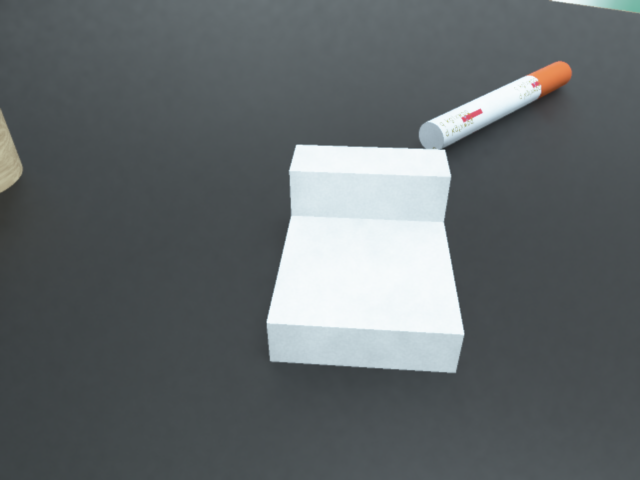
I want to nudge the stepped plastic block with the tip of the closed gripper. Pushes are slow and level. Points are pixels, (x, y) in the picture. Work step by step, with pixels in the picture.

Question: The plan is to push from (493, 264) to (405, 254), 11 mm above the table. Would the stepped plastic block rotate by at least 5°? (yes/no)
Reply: Center of mass: (365, 245)
The line of the push goes through the center of mass.
That leaves almost no lever to turn it.
Answer: no
